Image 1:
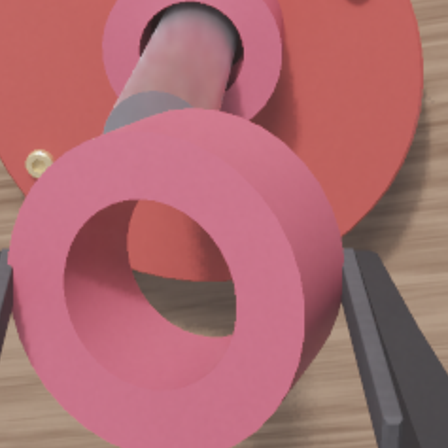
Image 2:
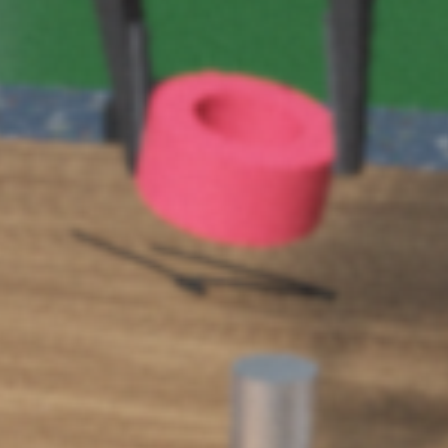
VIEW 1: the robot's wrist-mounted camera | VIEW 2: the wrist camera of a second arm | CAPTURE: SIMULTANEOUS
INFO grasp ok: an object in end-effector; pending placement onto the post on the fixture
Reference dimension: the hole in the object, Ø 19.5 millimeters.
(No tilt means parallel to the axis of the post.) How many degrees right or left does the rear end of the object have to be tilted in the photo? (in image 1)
18° right.

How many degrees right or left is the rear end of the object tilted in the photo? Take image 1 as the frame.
18° left.

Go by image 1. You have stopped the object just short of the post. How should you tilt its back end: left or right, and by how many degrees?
Right, 18°

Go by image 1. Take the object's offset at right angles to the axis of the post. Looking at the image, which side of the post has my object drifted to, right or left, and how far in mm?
Right, 9.9 mm

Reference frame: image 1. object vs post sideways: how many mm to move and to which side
9.9 mm, left

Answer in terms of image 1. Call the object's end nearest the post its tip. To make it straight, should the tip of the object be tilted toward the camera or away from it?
The tip should be tilted 5° toward the camera.

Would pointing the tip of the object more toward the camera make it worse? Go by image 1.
No

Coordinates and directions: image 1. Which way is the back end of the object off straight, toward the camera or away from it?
Toward the camera, by 5°.
